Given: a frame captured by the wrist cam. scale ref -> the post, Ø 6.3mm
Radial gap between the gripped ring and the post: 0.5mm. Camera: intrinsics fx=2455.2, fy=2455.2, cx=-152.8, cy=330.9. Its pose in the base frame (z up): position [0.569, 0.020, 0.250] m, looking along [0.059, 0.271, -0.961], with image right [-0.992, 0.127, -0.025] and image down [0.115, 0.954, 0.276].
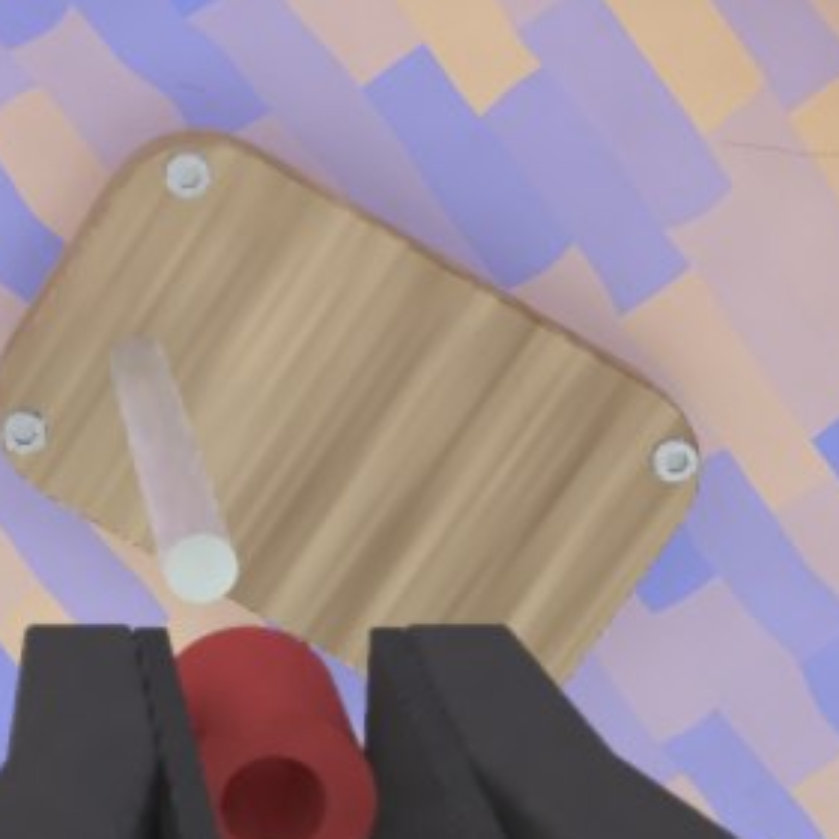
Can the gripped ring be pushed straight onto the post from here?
Yes. It's lined up and straight, so guide it straight on.
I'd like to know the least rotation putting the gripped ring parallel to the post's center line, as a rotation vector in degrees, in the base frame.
[0, 0, 0]
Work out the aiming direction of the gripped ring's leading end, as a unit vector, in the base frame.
[0.00, 0.00, -1.00]
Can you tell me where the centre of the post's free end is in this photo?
[200, 568]
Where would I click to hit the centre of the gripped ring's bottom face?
[244, 710]
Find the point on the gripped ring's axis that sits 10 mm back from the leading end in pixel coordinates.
[263, 771]
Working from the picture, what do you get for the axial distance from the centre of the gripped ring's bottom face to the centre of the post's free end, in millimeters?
28.8
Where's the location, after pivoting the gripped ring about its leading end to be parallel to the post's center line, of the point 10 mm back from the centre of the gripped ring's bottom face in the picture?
[263, 771]
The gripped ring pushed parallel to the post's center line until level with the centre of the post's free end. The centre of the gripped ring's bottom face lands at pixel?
[201, 568]
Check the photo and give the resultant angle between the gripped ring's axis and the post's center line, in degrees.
0
